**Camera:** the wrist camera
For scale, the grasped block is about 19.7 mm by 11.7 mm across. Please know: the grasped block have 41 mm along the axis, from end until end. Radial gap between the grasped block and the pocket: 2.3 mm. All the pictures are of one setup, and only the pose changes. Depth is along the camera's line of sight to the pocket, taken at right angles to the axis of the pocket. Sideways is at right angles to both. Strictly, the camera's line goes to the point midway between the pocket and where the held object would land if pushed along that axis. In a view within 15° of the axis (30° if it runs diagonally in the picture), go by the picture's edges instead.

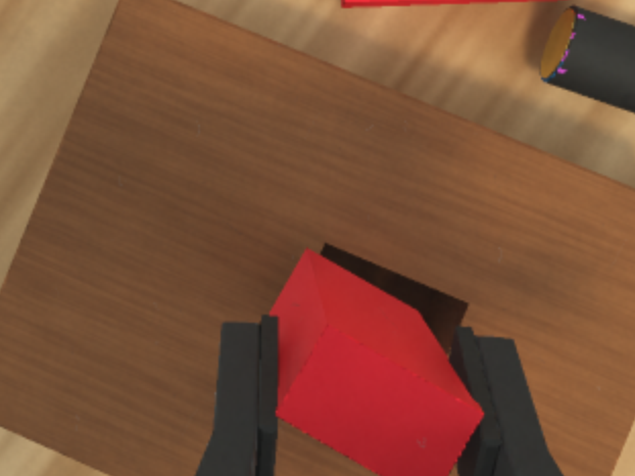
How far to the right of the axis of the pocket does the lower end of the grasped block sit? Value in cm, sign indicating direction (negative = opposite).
-0.5
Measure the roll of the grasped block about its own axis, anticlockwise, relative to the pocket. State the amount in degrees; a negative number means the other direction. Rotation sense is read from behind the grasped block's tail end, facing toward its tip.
-7
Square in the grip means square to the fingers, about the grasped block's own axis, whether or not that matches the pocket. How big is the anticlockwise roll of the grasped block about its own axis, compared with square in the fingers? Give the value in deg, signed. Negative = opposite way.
-27
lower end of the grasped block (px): (343, 311)
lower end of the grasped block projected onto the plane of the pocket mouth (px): (342, 307)
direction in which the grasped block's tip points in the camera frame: [0.03, -0.01, 1.00]

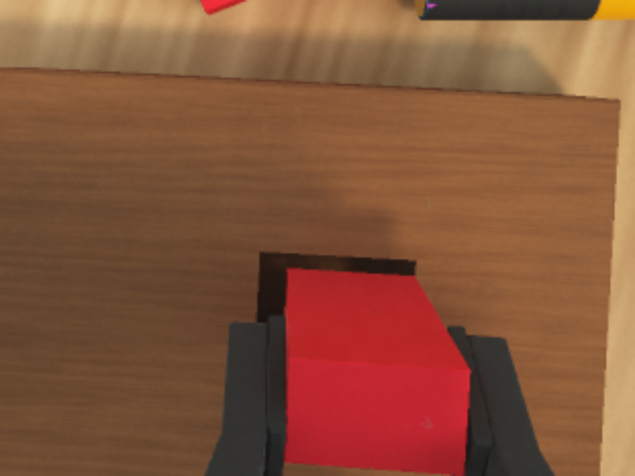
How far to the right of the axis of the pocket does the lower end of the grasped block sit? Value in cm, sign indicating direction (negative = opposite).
0.2
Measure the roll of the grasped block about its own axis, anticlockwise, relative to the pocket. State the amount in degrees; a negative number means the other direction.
0
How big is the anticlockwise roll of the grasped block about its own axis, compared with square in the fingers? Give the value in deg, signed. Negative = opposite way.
0
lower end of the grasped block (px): (348, 309)
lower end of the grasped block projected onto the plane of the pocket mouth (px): (348, 308)
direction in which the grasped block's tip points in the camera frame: [0.06, -0.03, 1.00]

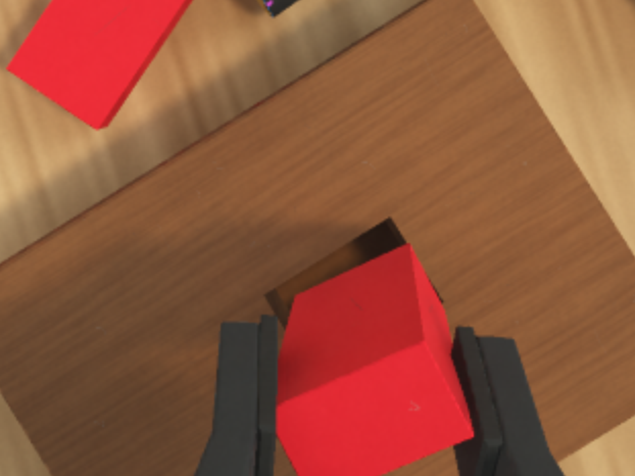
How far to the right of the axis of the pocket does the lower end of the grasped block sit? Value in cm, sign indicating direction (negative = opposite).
0.2
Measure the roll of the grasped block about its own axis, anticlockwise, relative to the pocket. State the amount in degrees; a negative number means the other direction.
-5
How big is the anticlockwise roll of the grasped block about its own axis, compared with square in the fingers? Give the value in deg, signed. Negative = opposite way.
31
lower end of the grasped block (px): (369, 302)
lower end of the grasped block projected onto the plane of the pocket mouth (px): (363, 292)
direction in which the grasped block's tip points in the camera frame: [0.16, -0.07, 0.99]

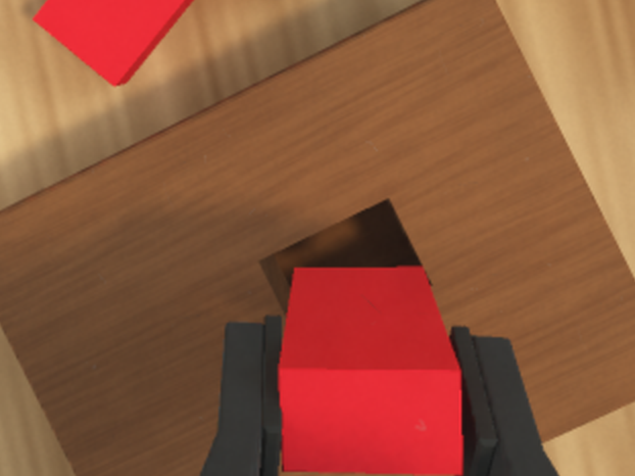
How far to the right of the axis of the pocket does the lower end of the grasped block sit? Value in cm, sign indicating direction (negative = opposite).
0.1
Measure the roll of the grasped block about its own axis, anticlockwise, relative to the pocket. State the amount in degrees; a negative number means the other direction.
-25
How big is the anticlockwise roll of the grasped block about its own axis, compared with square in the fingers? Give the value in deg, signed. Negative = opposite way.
5
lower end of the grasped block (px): (359, 304)
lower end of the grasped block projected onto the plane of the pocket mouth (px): (354, 284)
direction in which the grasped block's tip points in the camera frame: [0.11, -0.06, 0.99]

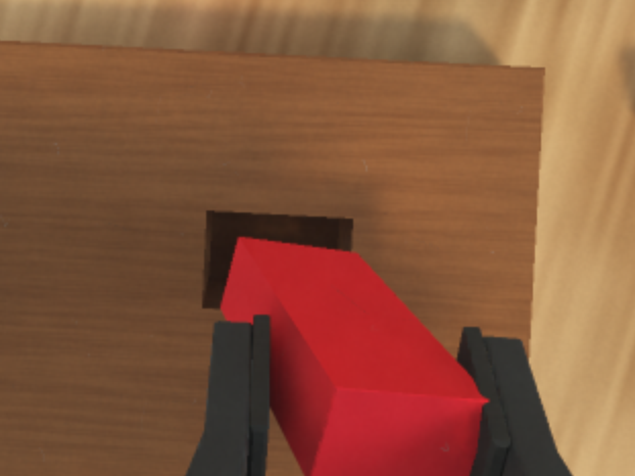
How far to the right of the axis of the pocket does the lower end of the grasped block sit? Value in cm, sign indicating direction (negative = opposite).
0.2
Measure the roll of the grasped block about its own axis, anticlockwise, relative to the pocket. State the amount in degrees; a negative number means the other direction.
-10
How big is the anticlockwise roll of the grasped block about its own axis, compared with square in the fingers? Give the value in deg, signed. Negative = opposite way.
-12
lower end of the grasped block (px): (289, 279)
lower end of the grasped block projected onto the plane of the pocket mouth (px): (286, 263)
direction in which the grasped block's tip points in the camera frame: [-0.25, -0.22, 0.94]

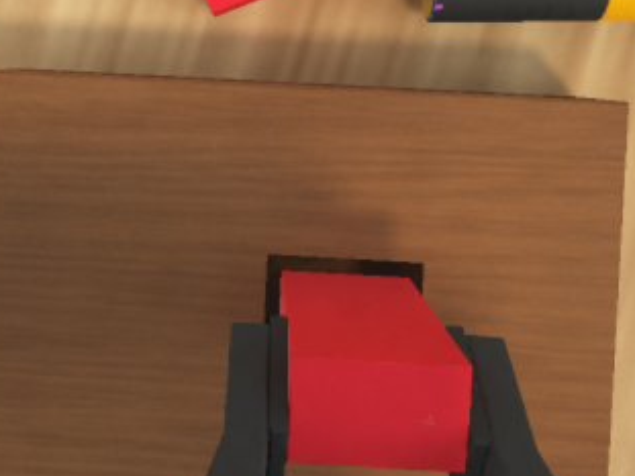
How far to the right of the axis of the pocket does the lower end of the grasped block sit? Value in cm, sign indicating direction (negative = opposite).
0.0
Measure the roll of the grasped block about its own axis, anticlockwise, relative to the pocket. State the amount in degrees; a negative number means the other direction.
0
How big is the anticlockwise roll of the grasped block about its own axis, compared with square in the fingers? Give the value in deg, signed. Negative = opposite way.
0
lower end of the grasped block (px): (343, 311)
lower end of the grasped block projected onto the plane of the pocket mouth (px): (342, 310)
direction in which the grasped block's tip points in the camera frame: [0.03, -0.01, 1.00]

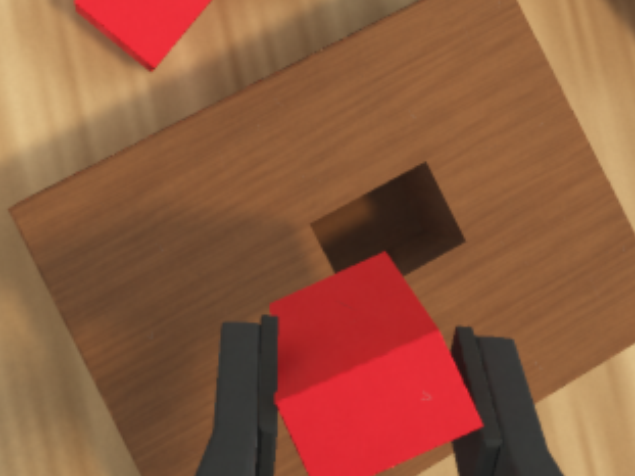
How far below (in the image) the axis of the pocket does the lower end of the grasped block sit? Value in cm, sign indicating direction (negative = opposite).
1.5
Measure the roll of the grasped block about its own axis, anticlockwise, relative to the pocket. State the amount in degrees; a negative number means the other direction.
-2
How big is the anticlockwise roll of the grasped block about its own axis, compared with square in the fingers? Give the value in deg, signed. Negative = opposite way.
28
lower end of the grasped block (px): (343, 311)
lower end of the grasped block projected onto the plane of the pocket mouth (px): (314, 291)
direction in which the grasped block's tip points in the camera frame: [0.03, -0.01, 1.00]
